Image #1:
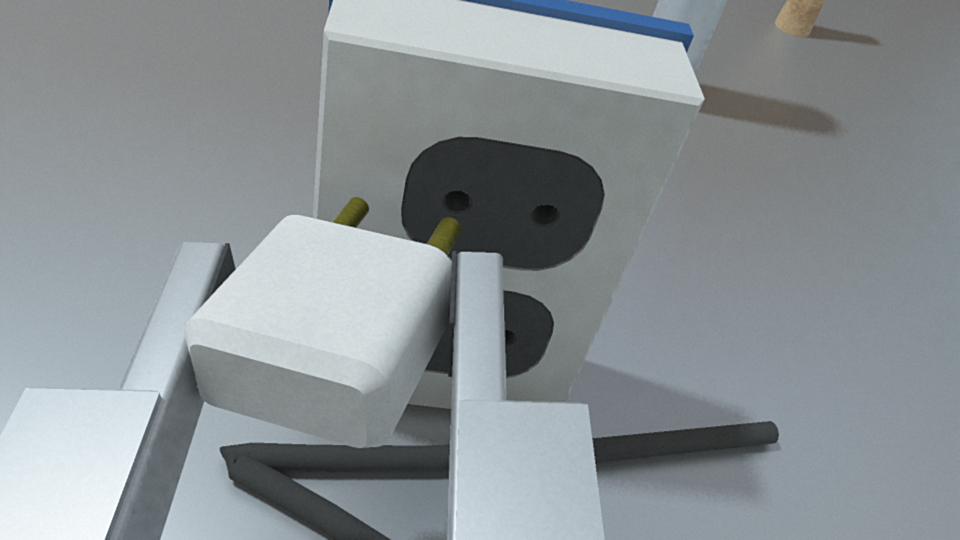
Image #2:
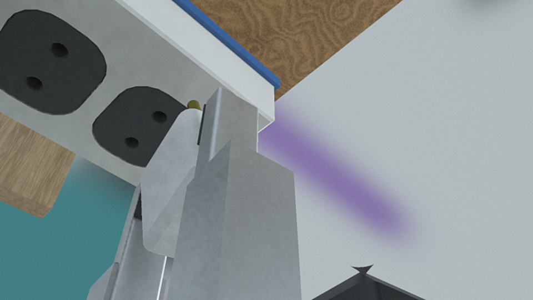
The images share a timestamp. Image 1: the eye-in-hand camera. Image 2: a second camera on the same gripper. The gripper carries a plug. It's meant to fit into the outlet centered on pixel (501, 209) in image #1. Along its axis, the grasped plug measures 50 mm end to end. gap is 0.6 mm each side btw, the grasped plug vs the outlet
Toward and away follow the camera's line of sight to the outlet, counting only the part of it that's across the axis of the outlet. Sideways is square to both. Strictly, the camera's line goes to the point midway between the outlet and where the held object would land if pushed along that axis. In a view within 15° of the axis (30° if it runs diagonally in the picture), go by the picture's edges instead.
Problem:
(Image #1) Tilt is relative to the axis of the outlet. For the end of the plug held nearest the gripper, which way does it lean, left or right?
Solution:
left

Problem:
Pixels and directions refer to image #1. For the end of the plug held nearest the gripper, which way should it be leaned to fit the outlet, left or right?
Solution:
right

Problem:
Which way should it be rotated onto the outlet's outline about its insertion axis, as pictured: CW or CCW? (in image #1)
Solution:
CW

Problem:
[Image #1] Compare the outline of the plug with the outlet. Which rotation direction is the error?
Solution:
Counterclockwise

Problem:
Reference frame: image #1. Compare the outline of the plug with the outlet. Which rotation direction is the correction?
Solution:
Clockwise

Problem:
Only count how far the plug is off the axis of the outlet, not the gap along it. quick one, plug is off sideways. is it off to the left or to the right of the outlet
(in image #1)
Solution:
to the left

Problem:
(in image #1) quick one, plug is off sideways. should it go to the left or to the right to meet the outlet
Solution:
to the right

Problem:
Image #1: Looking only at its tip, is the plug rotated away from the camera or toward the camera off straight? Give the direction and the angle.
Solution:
Away from the camera, 6°

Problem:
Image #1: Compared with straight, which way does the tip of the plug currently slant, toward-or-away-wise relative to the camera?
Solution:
Away from the camera

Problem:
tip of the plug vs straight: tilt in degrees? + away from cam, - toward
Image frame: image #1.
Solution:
+6°

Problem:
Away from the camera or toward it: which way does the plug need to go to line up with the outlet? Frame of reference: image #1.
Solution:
away

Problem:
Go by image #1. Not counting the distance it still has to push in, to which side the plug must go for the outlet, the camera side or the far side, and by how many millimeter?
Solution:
To the far side, 6.4 mm.

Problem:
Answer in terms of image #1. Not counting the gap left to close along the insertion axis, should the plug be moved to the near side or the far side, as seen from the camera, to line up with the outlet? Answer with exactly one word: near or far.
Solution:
far
